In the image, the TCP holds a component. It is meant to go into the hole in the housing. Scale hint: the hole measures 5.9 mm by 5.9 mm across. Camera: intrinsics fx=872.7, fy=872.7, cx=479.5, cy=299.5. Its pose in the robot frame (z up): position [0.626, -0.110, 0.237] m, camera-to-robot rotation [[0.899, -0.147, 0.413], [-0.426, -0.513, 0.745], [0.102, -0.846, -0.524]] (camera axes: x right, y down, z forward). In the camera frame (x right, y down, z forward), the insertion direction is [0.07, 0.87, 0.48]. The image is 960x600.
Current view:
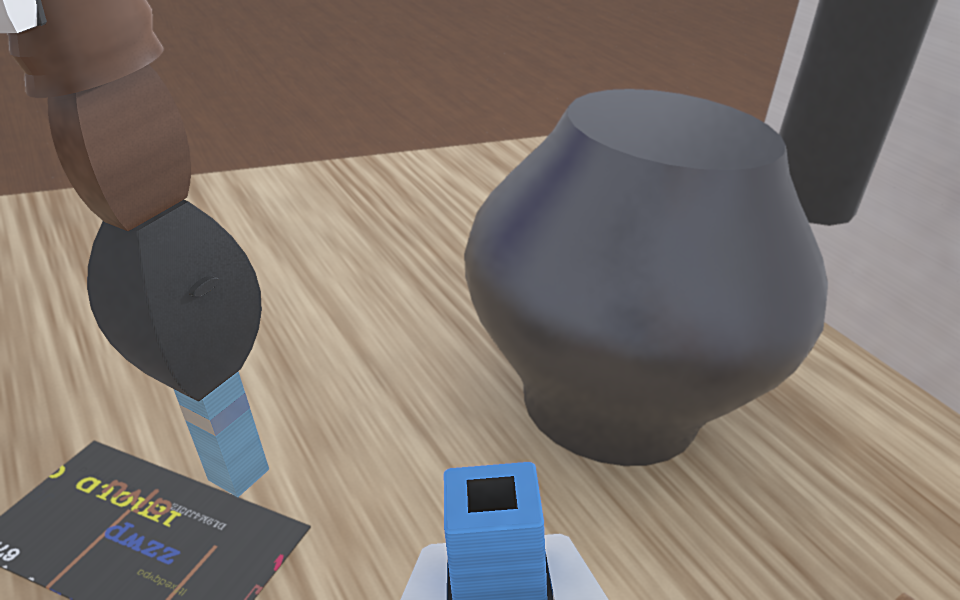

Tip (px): x=239, y=476
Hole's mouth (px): x=491, y=494
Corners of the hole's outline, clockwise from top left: x=466, y=479, x=514, y=475, x=517, y=508, x=468, y=512
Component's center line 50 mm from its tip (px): x=102, y=82
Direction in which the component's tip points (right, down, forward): [0.08, 0.81, 0.59]
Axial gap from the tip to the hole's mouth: 4 mm
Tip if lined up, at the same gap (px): x=489, y=466
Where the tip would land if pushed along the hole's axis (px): x=246, y=502

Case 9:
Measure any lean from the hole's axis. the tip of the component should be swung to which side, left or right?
left

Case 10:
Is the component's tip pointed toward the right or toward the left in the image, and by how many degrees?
Toward the right, 2°

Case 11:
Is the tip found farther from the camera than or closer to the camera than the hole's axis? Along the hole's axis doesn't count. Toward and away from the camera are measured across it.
Farther

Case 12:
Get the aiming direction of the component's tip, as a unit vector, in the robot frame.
[0.19, -0.01, -0.98]

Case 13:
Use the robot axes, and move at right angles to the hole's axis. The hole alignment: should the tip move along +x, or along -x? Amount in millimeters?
+x, 27 mm

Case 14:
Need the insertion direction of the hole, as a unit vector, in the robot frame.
[0.13, -0.12, -0.98]

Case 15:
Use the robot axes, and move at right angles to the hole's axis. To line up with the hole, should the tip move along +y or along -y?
-y

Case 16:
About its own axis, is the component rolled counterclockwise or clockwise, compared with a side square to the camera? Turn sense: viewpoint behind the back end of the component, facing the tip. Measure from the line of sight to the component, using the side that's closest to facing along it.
Counterclockwise

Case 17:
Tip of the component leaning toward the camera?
No

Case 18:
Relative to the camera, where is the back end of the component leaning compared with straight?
Toward the camera
